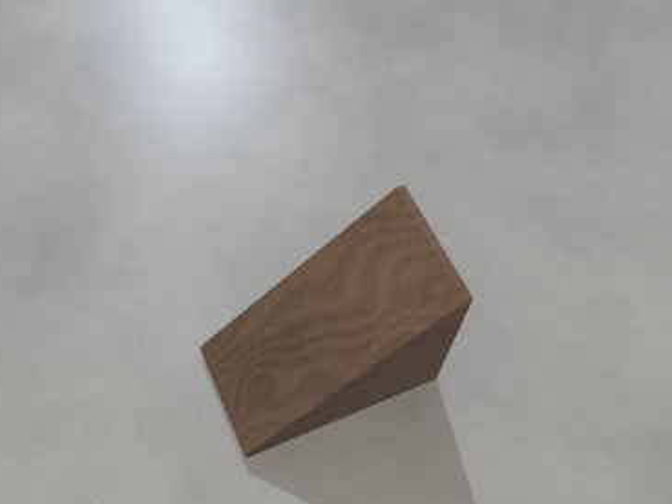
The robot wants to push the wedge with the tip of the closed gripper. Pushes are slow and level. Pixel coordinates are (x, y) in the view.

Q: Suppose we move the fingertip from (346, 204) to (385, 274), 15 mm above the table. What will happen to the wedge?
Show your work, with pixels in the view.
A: In the view, it goes mostly down.
The center of mass is at (349, 328).
The push's line passes right of the center of mass.
Pushing down, right of the center of mass, turns it clockwise.
Answer: It slides, and turns clockwise by about 20° (seen from above).
